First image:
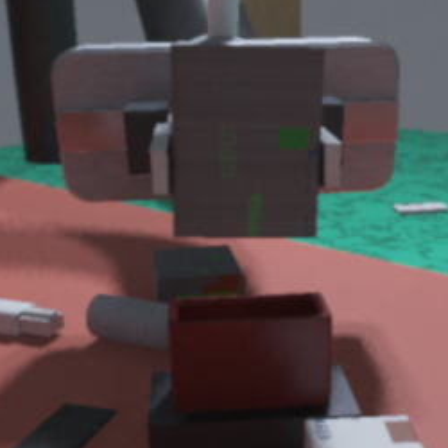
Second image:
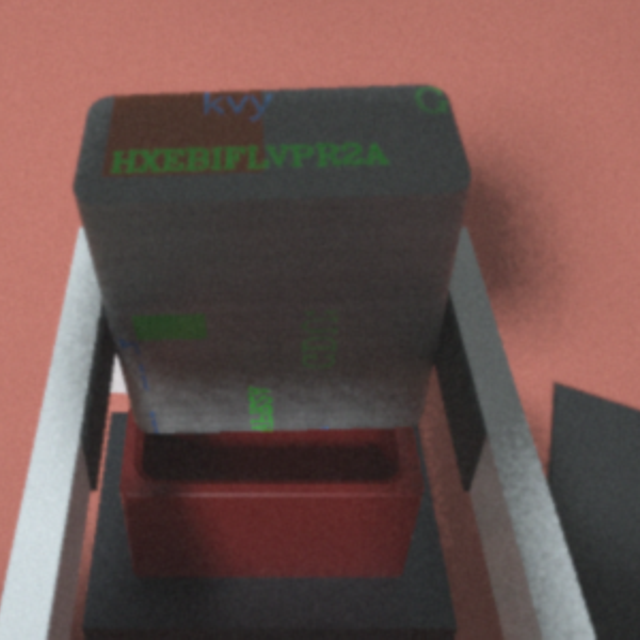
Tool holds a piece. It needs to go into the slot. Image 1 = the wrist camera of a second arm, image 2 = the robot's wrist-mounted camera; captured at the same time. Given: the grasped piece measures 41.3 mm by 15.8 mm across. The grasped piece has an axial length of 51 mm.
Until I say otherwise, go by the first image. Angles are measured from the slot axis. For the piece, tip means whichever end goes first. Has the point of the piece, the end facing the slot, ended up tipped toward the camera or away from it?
Toward the camera

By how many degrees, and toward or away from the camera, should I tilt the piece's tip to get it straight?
5 degrees, away from the camera.

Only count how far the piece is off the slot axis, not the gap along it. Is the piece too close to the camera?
No.

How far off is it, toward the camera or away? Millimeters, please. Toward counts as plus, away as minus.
-4.5 mm

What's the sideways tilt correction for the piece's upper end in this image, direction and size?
Left, 2°

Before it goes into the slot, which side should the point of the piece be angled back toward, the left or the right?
It should be angled back toward the right.

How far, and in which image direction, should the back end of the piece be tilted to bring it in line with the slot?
2° to the left
